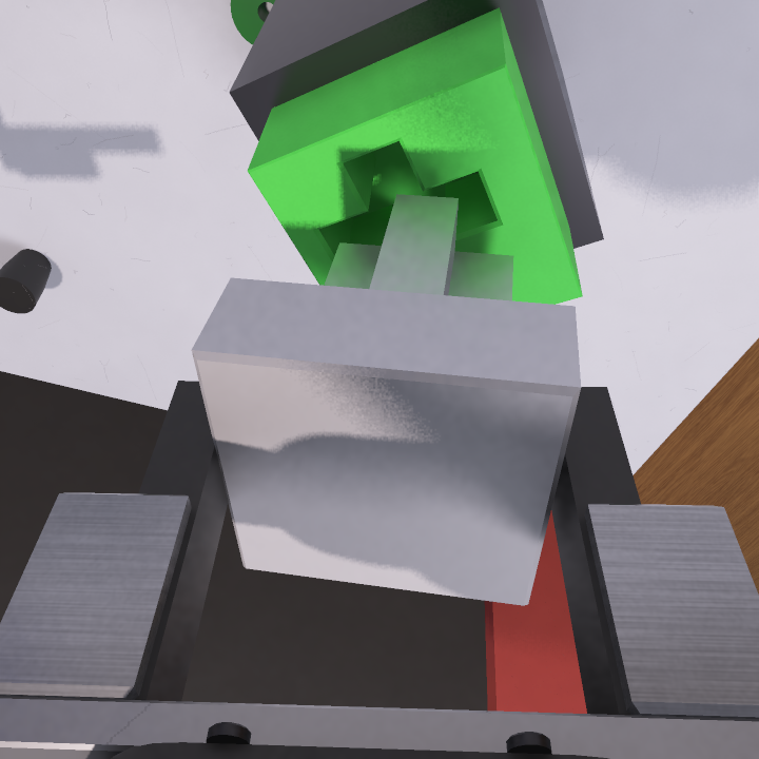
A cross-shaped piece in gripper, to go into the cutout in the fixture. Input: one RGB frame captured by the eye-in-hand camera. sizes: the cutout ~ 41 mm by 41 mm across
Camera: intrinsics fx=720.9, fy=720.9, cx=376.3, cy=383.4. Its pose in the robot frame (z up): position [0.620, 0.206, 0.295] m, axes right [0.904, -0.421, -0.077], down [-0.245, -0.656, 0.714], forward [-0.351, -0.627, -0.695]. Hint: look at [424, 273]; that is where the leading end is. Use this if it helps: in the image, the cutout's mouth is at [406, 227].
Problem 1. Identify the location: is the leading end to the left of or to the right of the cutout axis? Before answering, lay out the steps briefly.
Leading end at [424, 273], cutout at [406, 227]
Gap along the axis ≈ 8.1 mm
Pushed straight in, it lands at [425, 253]
Its miss has a component of 20.6 px to the right
Scale that way ≈ 4.11 px/mm
Offset = 20.6 / 4.11 = 5.0 mm
=> right
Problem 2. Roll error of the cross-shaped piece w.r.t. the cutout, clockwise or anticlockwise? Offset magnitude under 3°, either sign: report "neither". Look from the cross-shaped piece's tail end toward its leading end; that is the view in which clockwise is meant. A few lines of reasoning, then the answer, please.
Across its leading end, its midline runs from [341, 267] to [510, 280]
Matched to the cutout, that would run from [349, 295] to [506, 249]
So it's rolled about 24° clockwise
=> clockwise
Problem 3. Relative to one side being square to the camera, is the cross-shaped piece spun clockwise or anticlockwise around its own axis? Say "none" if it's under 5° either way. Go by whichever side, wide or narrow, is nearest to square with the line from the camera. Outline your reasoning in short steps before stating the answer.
Across its leading end, its midline runs from [341, 267] to [510, 280]
Square to the camera, that would run from [341, 257] to [508, 289]
So it's rolled about 8° anticlockwise
=> anticlockwise
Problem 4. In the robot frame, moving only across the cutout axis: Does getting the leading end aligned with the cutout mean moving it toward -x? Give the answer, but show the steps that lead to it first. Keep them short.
Move to the right ≈ -5.0 mm, along [0.90, -0.44, 0.00]
Move further from the camera ≈ -7.4 mm, along [-0.44, -0.90, 0.00]
x: -5.0 × 0.9 + -7.4 × -0.44 = -1.2 mm
=> yes
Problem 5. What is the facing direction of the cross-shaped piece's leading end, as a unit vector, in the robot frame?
[0.05, -0.09, -1.00]
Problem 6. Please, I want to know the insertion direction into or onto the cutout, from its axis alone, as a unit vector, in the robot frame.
[0.00, 0.00, -1.00]
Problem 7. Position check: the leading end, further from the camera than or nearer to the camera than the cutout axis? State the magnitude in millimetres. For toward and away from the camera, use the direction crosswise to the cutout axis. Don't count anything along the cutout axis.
further, 7.4 mm
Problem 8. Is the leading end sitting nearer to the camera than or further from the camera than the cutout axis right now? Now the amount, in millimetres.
further, 7.4 mm
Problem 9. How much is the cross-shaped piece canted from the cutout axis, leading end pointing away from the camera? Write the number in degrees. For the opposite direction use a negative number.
3
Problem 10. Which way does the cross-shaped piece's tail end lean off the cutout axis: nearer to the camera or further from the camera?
nearer
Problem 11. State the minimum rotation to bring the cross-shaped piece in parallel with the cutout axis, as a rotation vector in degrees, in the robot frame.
[5, 3, 0]
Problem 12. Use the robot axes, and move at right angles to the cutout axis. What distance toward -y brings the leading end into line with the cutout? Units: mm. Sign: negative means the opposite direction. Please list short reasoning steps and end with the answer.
Move to the right ≈ -5.0 mm, along [0.90, -0.44, 0.00]
Move further from the camera ≈ -7.4 mm, along [-0.44, -0.90, 0.00]
y: -5.0 × -0.44 + -7.4 × -0.9 = 8.9 mm
=> -8.9
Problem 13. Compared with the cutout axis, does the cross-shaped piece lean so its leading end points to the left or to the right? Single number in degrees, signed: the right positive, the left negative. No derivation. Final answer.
5
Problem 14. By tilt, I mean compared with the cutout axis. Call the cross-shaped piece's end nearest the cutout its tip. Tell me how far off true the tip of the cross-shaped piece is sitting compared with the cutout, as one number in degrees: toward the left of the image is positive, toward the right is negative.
-5°
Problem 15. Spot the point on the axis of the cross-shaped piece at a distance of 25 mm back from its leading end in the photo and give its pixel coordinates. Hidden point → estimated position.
[411, 338]
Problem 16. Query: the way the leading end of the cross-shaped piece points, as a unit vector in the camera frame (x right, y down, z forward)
[0.16, -0.67, 0.73]
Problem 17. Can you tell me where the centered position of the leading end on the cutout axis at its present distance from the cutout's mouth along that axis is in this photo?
[404, 246]
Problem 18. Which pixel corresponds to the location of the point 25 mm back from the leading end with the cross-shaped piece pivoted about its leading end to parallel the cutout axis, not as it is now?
[420, 344]
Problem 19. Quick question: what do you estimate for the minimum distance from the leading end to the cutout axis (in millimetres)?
8.9 mm
